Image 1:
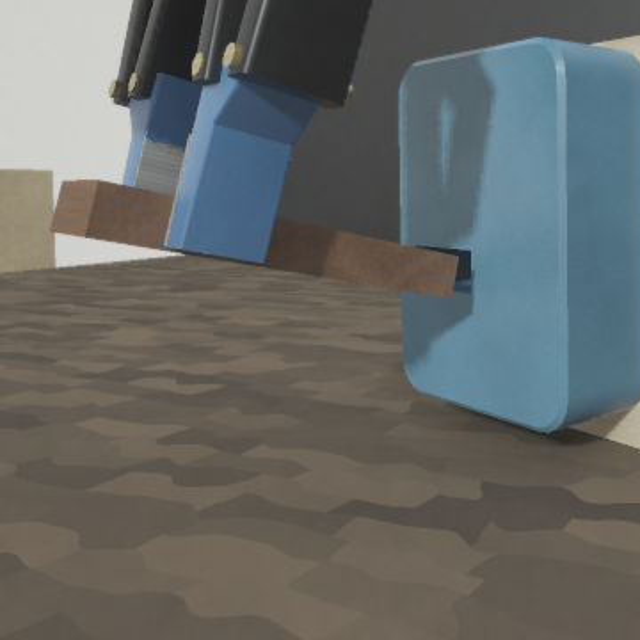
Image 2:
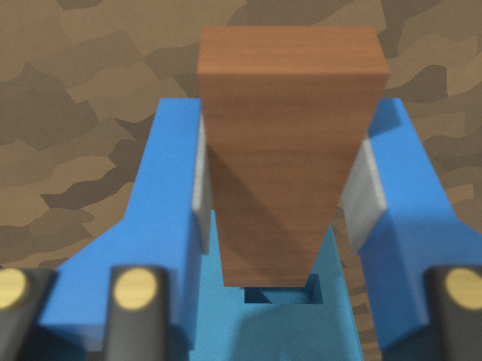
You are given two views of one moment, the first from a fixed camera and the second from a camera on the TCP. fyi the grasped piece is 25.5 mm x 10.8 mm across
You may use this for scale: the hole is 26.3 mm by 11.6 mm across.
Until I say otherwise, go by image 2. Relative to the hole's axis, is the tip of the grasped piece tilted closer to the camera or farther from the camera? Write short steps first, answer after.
Tip at (263, 270)
50 mm back along its center line: (274, 184)
If it were straight, that would be at (274, 147)
The difference has a component of 32.7 px closer to the camera
At about 2.8 px/mm, that's 32.7 / 2.8 = 11.7 mm
Its tail end leans asin(11.7 / 50) = 14° that way, so its tip points farther from the camera
So: farther
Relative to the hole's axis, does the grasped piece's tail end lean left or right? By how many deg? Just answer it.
1° right
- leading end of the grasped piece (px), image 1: (426, 273)
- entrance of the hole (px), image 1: (442, 268)
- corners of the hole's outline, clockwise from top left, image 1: (416, 245), (470, 250), (471, 293), (416, 285)
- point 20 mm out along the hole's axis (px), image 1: (379, 274)
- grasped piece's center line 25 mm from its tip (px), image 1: (342, 258)
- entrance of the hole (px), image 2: (282, 288)
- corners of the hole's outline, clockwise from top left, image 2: (244, 273), (318, 273), (323, 304), (244, 303)
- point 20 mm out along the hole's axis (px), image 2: (288, 252)
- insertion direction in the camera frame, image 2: [-0.02, 0.76, 0.65]
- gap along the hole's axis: 10.2 mm
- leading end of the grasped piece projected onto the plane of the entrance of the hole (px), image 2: (262, 287)
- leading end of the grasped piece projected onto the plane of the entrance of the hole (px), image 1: (457, 270)
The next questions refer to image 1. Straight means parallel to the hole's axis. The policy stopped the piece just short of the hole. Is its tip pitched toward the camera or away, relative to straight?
Its tip is pitched away from the camera.
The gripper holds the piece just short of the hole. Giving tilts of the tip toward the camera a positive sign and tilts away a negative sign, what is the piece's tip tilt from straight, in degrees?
-3°
